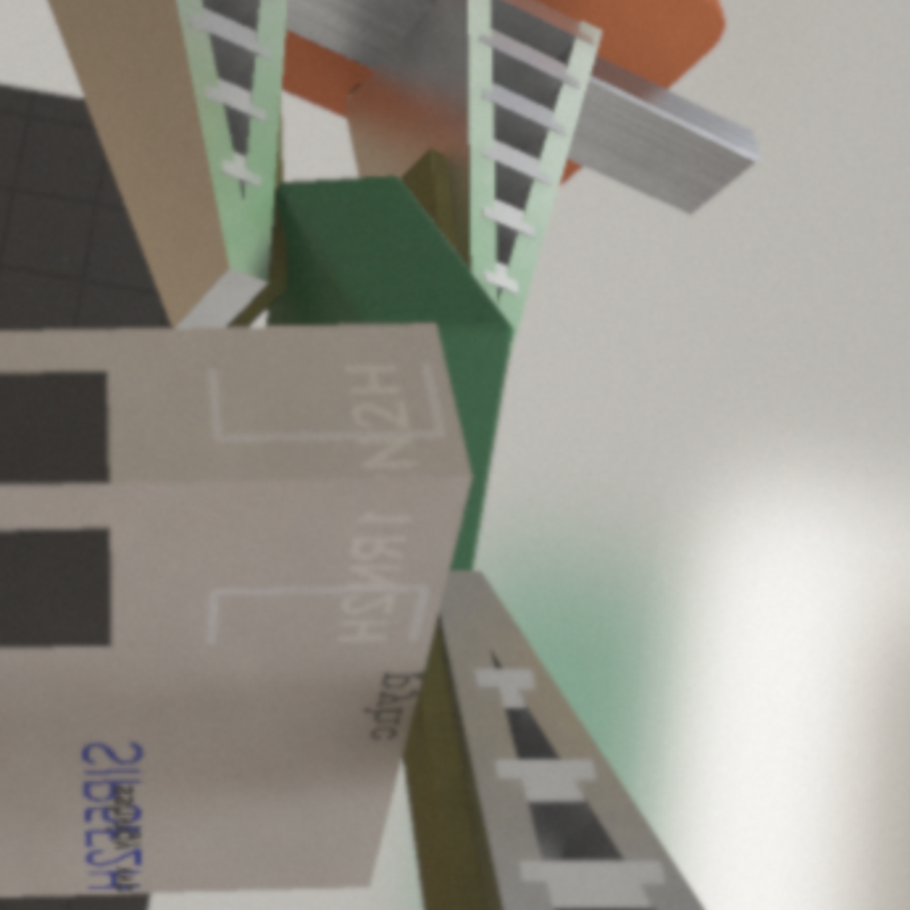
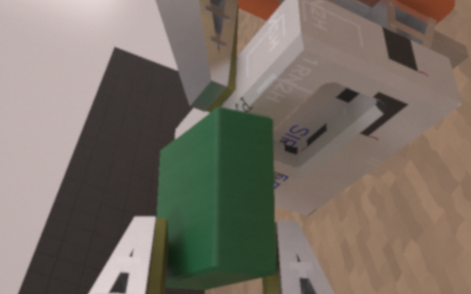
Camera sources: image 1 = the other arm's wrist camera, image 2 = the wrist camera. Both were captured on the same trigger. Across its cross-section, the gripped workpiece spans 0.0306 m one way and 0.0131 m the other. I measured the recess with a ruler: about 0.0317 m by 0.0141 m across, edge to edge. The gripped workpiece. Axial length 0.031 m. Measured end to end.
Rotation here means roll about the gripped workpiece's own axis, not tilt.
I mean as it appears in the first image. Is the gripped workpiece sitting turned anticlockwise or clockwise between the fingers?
Anticlockwise
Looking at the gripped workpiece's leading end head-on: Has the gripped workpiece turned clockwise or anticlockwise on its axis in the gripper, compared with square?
Anticlockwise
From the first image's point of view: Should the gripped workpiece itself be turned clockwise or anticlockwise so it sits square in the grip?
Clockwise
